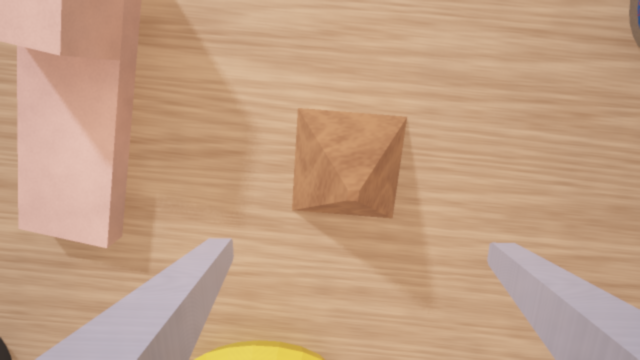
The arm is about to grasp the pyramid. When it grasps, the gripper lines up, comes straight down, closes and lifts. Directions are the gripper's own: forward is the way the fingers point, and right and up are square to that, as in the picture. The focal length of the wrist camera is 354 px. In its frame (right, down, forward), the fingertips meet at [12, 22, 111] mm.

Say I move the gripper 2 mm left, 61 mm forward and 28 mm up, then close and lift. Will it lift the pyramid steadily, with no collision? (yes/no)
no

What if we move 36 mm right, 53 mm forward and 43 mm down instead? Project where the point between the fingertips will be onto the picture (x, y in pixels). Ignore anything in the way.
[422, 279]

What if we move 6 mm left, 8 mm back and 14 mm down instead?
[341, 303]
